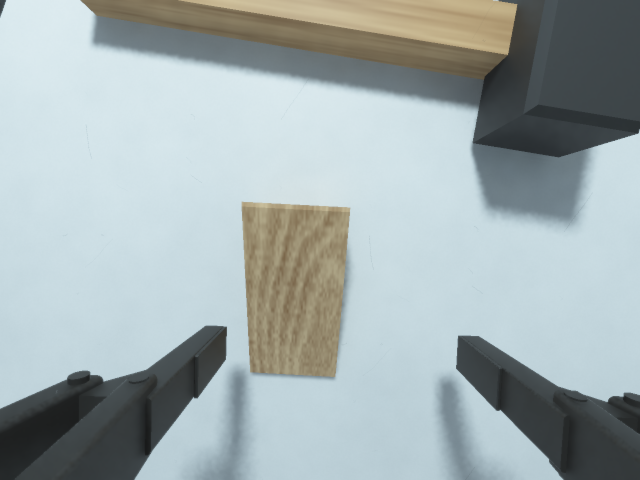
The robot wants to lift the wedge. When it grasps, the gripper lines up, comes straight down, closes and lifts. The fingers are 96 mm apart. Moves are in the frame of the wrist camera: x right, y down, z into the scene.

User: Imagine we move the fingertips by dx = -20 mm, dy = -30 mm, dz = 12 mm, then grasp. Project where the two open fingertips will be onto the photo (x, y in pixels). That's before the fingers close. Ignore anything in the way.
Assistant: (191, 267) and (401, 275)

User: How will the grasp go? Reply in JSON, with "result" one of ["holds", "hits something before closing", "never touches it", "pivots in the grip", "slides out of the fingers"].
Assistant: {"result": "holds"}

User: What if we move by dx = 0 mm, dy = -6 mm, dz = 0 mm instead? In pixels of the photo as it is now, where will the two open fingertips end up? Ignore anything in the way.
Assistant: (226, 327) and (456, 336)

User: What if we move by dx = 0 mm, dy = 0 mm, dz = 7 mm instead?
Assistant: (231, 336) and (449, 345)
